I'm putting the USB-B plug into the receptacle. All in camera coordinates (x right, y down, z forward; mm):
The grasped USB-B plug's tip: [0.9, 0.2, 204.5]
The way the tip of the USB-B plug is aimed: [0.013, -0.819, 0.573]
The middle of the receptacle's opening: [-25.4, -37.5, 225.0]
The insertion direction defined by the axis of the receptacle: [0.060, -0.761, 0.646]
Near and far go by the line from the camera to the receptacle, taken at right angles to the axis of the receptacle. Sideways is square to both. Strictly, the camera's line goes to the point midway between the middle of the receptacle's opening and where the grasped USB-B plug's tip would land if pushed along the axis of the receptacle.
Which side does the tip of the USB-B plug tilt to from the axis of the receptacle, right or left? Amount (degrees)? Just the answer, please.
left, 3.4 degrees
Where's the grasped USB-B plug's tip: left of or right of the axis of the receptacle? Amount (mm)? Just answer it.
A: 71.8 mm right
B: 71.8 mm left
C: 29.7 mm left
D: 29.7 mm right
D
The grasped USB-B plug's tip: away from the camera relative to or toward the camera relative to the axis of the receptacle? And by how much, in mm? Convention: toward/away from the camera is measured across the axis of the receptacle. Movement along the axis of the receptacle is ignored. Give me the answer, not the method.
away, 4.7 mm
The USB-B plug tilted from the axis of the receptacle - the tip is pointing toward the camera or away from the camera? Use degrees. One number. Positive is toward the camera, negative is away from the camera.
+5.0
